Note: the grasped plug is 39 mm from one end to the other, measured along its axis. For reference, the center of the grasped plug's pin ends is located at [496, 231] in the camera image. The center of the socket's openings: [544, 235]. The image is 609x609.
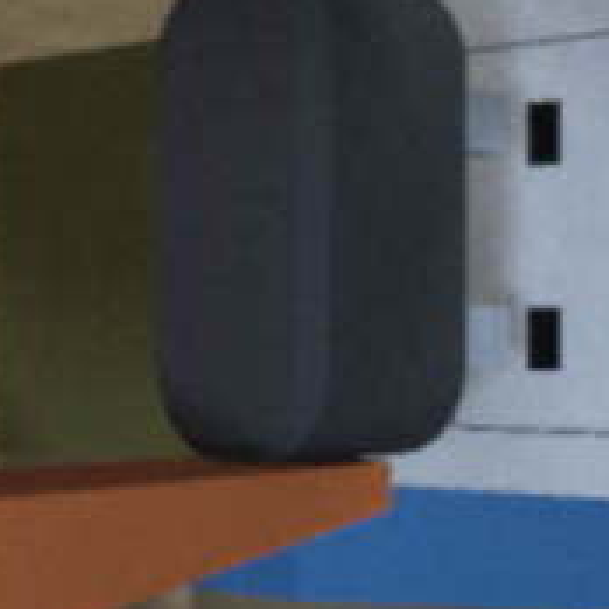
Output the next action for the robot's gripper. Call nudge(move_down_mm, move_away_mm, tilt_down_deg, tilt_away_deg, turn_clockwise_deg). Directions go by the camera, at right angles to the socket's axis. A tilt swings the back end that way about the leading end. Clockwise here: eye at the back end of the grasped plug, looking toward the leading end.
nudge(0.0, -0.1, 0, 0, 0)
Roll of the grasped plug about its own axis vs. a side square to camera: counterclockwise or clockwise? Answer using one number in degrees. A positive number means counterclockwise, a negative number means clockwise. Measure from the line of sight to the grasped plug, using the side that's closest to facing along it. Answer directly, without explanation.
6
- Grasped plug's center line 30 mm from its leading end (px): [298, 215]
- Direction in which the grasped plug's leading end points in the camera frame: [0.63, 0.00, 0.78]
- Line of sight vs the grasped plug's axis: 37°
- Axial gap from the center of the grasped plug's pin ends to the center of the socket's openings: 8 mm
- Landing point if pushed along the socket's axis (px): [543, 235]
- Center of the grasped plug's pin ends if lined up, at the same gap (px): [497, 231]
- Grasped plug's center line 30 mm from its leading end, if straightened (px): [298, 215]
